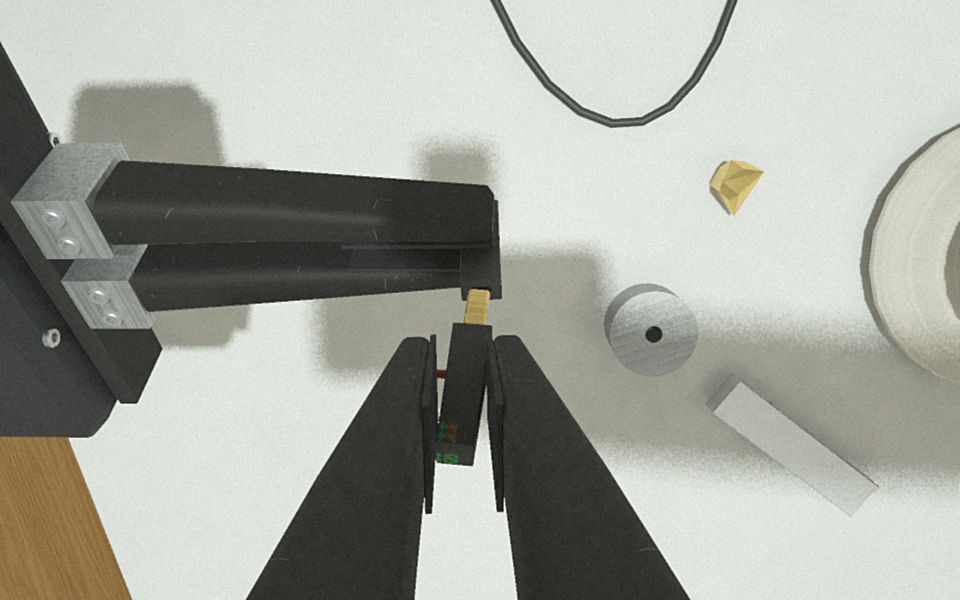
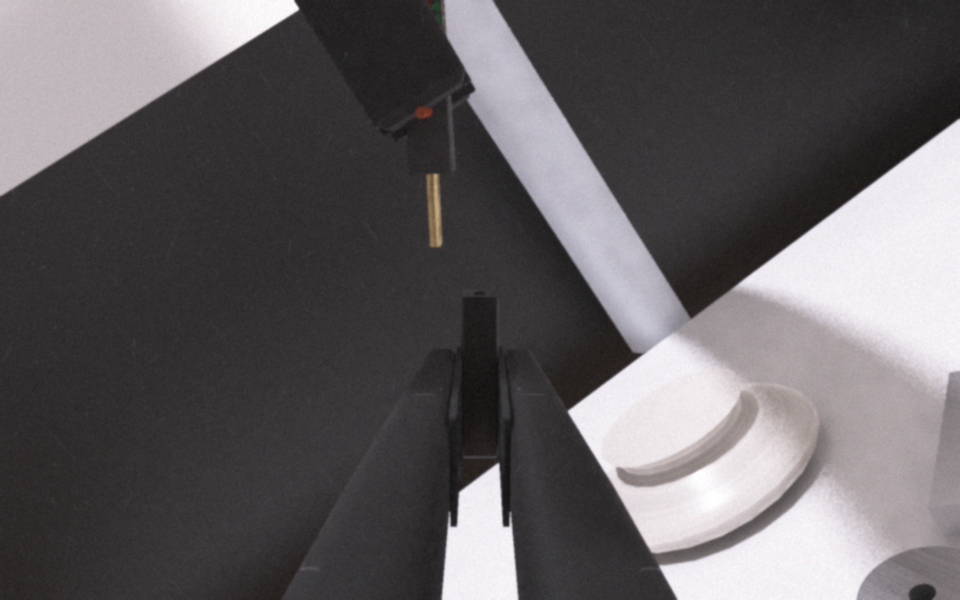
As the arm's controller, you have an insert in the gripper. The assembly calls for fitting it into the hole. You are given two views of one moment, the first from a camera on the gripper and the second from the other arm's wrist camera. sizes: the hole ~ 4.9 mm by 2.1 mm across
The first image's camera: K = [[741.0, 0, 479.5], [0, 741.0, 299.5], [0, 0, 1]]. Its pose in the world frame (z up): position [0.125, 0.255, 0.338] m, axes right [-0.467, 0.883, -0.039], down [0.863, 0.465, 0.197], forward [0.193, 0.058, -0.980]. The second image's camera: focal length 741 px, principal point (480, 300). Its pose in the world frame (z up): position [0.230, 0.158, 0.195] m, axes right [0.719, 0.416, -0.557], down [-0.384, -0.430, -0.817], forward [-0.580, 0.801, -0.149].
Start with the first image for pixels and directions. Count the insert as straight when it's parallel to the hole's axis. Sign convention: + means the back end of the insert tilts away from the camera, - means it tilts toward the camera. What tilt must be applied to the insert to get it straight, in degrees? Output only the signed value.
+2
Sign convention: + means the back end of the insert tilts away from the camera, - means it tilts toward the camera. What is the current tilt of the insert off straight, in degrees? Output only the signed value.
-2
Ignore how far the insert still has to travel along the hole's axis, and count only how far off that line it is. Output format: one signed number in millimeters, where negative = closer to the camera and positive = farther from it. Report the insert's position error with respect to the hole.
-8
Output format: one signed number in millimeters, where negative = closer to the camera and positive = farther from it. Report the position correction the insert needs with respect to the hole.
8
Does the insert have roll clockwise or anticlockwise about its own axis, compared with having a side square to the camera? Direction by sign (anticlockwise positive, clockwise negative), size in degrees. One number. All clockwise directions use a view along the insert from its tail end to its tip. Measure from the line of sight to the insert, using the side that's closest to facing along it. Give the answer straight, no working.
6
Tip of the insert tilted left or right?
Right
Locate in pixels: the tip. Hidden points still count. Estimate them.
(479, 292)
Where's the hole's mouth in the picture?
(481, 290)
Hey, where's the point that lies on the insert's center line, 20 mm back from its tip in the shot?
(468, 365)
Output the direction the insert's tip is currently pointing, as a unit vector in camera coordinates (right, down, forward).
[0.10, -0.69, 0.72]
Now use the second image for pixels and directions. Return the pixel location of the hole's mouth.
(479, 293)
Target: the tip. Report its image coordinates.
(436, 244)
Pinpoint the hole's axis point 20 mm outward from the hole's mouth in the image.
(479, 178)
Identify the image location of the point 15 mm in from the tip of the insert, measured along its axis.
(431, 157)
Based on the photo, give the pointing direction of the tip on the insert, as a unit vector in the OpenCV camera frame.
[0.03, 0.96, 0.27]
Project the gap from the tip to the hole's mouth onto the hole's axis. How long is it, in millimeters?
9 mm
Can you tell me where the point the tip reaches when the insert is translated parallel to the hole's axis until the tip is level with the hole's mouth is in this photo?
(436, 293)
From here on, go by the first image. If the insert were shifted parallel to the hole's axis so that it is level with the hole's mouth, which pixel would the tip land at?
(479, 264)
